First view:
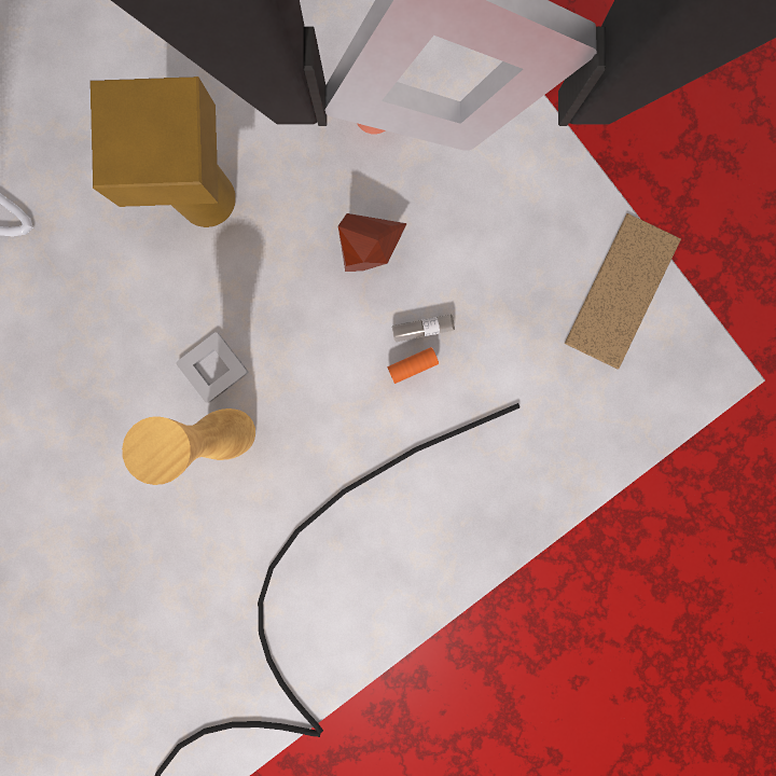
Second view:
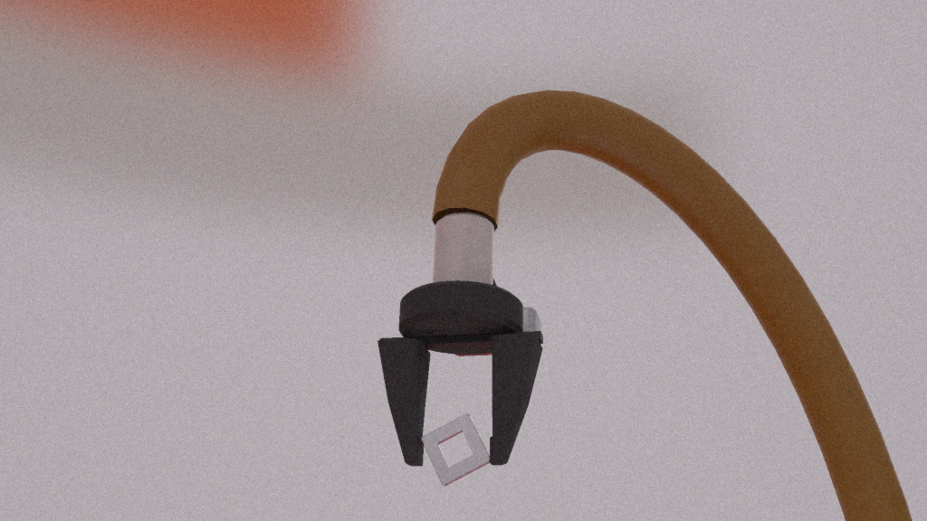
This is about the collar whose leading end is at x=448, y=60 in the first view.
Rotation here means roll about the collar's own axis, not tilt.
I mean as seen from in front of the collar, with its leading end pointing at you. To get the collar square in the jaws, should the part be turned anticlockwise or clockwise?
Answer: clockwise

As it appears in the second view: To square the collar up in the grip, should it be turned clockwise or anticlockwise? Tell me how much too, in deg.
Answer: clockwise, 27 deg

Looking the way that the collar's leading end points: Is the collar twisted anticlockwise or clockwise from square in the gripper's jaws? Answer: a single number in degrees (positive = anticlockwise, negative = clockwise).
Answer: -27

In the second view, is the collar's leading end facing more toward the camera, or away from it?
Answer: toward
